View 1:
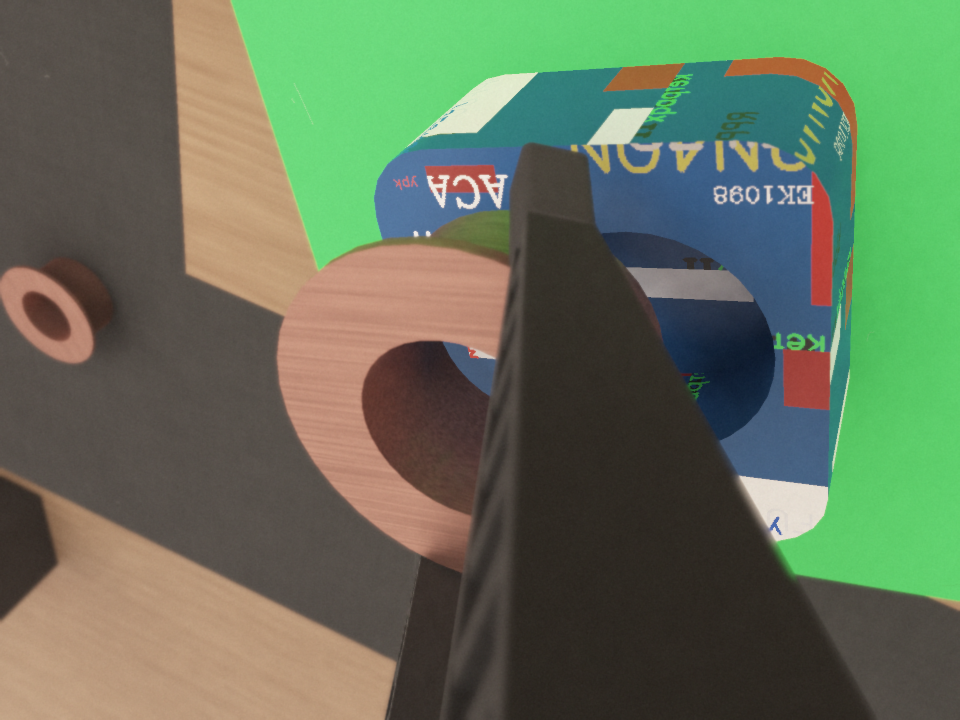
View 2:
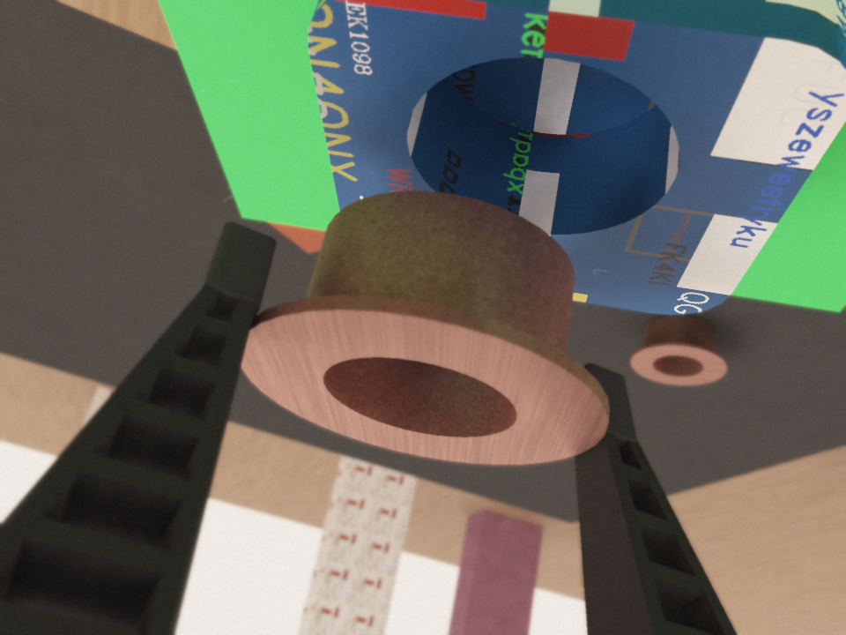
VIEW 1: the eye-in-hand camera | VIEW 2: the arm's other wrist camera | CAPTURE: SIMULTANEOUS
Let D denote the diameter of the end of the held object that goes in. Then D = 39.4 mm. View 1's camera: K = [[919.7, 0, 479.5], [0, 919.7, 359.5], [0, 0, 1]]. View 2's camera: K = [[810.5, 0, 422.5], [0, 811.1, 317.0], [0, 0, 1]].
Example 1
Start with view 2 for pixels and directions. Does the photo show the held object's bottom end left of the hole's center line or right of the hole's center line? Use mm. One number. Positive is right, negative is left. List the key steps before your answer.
Leading end at (447, 268), hole at (538, 158)
Gap along the axis ≈ 14.7 mm
Pushed straight in, it lands at (463, 191)
Its miss has a component of 67.1 px left
Scale that way ≈ 6.38 px/mm
Offset = 67.1 / 6.38 = 10.5 mm
Answer: -10.5
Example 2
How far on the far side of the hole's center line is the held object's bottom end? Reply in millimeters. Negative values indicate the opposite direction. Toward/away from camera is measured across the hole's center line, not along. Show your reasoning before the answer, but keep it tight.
View 2: leading end at (447, 268), hole at (538, 158)
View 1: leading end at (526, 336), hole at (639, 349)
Let g be the gap along the axis, d the offset away from view 2's camera, and s the offset to the right in view 2
s ≈ -10.5 mm
In view 2 it looks 18.5 mm out along the axis: 0.78 g + 0.62 d + 0.03 s = 18.5
In view 1 it looks -15.0 mm across the axis (right is positive): -0.92 d + 0.39 s = -15.0
Solving: g = 14.7 mm, d = 11.9 mm
Answer: 11.9
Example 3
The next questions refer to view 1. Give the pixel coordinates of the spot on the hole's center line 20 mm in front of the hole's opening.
(600, 429)
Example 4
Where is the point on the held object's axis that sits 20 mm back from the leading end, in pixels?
(469, 423)
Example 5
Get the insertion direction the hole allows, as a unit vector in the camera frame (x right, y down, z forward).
[0.39, -0.56, 0.72]
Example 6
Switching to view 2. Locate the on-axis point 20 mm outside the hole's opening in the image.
(519, 271)
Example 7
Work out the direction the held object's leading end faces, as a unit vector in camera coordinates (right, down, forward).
[0.20, -0.88, 0.44]
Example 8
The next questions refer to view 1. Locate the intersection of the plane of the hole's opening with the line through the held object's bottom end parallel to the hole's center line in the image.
(560, 283)
